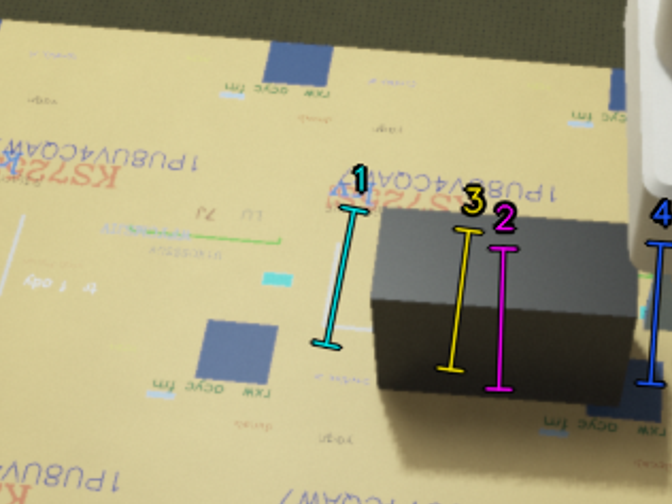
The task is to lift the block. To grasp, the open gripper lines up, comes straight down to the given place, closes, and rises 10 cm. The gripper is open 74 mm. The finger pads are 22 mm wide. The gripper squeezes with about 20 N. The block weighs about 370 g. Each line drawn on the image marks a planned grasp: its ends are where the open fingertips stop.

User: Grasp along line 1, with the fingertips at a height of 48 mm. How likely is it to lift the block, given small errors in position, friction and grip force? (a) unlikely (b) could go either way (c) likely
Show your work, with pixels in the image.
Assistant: Open fingertips: (326, 344) and (354, 209)
Way in: clear.
Between the pads: nothing. They close 6 mm to the side of it.
Answer: a
